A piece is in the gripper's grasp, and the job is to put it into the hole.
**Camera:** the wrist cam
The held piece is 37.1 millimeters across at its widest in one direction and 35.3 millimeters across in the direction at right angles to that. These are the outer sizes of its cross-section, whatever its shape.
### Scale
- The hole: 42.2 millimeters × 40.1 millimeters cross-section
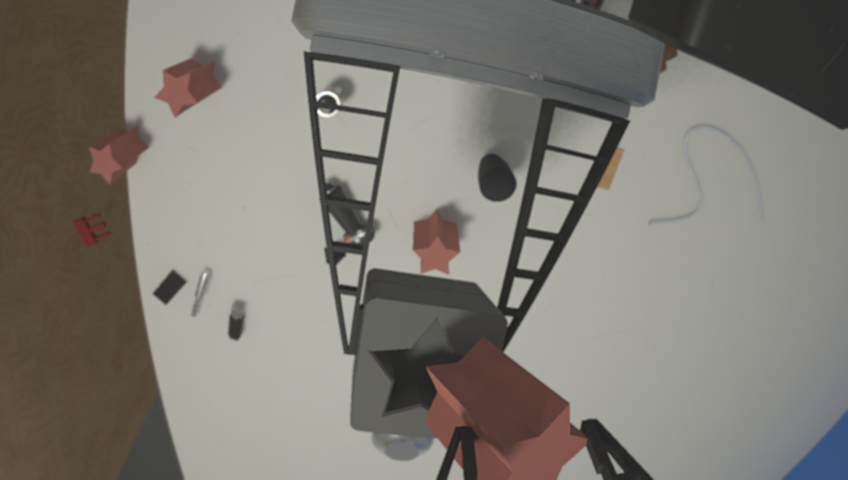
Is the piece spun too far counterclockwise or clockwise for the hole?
Clockwise

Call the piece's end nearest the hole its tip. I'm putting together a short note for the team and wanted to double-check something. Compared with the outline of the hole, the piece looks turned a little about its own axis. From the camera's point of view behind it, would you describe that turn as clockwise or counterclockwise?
Clockwise

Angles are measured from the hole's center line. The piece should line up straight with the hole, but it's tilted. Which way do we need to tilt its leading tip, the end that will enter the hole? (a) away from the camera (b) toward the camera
a

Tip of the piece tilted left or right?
Left

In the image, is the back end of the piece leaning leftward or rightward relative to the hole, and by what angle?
Rightward, 15.7°

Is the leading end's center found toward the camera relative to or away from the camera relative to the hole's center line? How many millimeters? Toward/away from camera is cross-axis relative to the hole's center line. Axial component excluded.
5.4 mm away

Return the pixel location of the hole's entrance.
(427, 376)

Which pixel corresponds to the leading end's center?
(464, 385)

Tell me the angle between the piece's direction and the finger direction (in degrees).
25.5

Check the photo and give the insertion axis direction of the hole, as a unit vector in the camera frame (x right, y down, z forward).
[-0.11, -0.17, 0.98]

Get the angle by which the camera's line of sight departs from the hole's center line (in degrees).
26.9

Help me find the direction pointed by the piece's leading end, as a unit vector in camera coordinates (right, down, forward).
[-0.42, -0.24, 0.88]

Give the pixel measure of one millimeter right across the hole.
2.7

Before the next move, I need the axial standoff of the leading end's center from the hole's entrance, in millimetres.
6.2

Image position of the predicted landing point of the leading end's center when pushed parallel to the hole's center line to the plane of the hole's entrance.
(461, 377)

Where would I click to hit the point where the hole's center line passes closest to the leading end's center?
(429, 383)

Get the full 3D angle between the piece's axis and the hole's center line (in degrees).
19.0
